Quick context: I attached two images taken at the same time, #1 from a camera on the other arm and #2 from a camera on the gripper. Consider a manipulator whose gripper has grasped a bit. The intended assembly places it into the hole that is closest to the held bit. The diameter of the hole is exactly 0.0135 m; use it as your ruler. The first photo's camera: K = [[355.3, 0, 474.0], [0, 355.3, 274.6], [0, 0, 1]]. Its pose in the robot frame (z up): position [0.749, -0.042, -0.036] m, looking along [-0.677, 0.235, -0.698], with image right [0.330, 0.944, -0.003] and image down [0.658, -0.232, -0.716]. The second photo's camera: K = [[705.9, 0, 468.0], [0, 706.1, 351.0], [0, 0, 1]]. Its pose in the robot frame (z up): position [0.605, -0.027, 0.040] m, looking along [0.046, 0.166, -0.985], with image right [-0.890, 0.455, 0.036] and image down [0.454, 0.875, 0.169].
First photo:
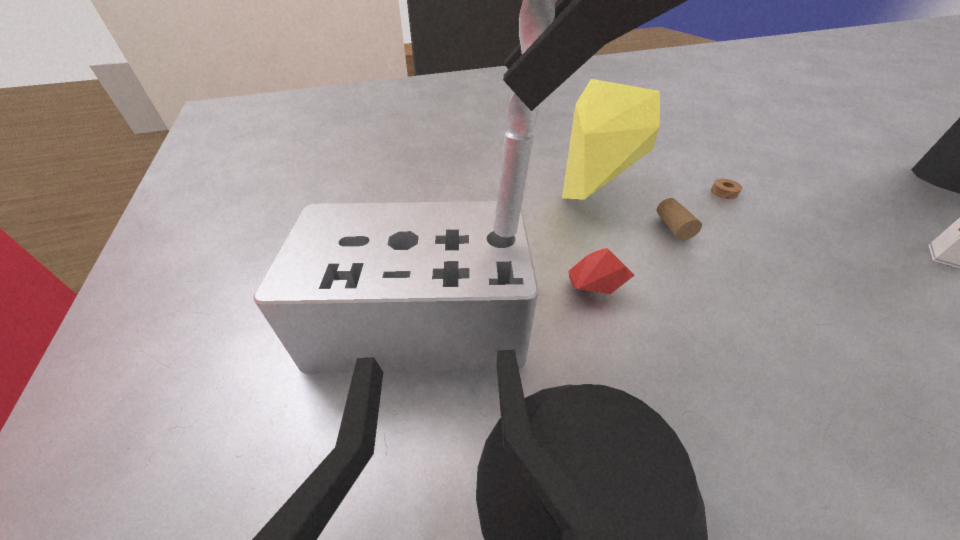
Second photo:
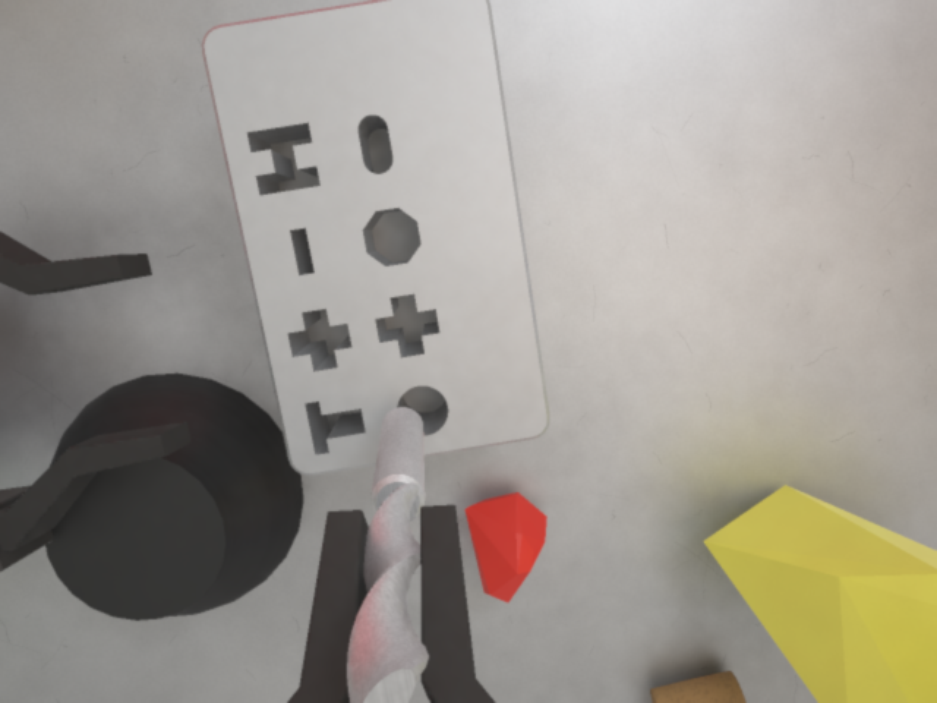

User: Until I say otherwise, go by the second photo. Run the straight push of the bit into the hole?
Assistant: Not yet. Tilt the bit's tail end 4° toward the top of the picture, pivoting on its leading end. Move the bit 4.8 mm right and 1.7 mm toward the top of the picture. Then slide it straight in.
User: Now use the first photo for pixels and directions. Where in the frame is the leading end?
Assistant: (504, 231)
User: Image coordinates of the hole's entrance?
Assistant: (501, 238)
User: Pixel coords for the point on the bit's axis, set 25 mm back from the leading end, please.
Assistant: (512, 179)
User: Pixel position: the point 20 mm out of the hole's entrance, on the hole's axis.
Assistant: (503, 201)
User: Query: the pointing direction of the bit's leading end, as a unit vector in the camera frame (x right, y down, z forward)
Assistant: [-0.06, 0.73, 0.68]
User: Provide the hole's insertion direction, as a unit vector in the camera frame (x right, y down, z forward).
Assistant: [0.00, 0.72, 0.70]
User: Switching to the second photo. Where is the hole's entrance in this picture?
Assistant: (422, 411)
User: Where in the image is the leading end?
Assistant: (402, 425)
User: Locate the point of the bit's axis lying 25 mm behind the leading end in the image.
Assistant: (400, 464)
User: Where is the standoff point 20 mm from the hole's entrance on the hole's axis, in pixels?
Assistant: (420, 432)
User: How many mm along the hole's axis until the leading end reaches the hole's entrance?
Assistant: 7.8 mm
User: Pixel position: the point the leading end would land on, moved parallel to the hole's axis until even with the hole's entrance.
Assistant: (404, 417)
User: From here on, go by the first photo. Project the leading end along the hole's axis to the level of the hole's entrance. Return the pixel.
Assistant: (503, 245)
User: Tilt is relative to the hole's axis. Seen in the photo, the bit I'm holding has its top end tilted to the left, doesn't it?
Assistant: No
